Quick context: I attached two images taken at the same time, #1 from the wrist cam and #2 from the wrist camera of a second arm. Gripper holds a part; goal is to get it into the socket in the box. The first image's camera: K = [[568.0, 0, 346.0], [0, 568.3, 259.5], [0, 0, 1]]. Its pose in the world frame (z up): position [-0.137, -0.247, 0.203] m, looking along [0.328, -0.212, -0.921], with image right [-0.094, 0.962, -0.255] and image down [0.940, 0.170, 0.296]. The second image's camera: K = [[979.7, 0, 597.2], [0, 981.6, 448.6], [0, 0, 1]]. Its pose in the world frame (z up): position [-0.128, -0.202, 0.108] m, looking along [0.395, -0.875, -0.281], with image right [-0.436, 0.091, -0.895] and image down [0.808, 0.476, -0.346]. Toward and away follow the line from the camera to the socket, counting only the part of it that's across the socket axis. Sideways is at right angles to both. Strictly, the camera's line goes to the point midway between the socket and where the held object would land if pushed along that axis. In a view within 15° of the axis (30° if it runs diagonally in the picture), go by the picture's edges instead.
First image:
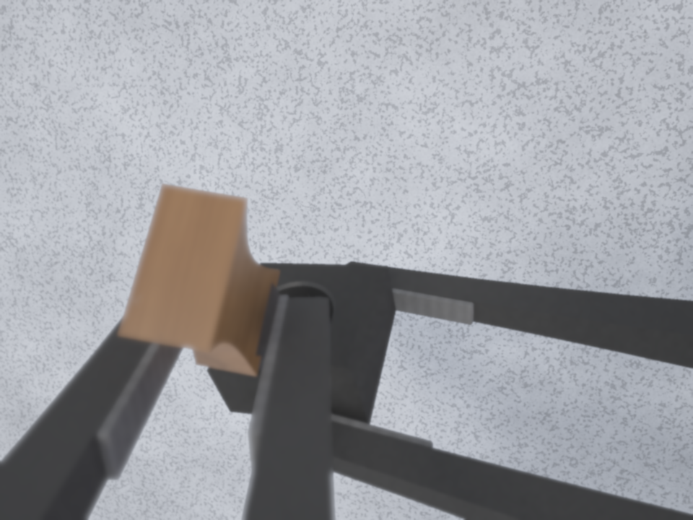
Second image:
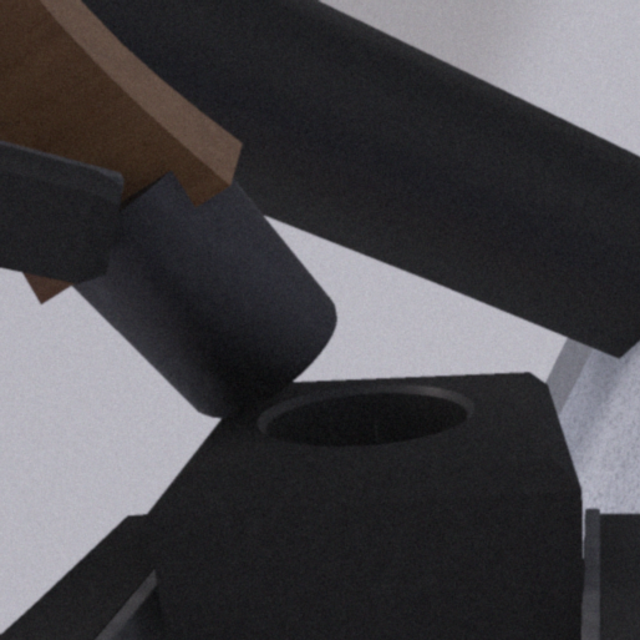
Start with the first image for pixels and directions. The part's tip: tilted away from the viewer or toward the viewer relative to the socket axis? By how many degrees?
34.0 deg away

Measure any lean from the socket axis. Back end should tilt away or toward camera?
away

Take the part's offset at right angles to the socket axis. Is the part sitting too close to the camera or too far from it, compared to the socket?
Too close

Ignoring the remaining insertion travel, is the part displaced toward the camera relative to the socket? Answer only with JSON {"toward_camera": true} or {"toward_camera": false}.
{"toward_camera": true}
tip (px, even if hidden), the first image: (254, 330)
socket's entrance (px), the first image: (291, 313)
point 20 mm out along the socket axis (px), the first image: (263, 237)
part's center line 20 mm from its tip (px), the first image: (233, 310)
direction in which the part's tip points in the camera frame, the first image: [0.01, 0.28, 0.96]
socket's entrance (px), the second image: (368, 412)
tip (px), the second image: (270, 359)
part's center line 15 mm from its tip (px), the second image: (146, 222)
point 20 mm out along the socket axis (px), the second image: (347, 174)
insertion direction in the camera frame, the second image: [0.01, 0.95, 0.32]
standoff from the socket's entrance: 0.42 cm
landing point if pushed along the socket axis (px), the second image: (275, 404)
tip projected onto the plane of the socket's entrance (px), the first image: (260, 345)

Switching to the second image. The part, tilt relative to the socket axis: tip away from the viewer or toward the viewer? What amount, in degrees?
13.3 deg away

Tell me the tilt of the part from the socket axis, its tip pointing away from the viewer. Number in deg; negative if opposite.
13.3

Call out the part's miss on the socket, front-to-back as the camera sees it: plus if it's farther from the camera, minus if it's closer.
+5.0 mm

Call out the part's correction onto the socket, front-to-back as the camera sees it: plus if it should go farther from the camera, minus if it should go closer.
-5.0 mm
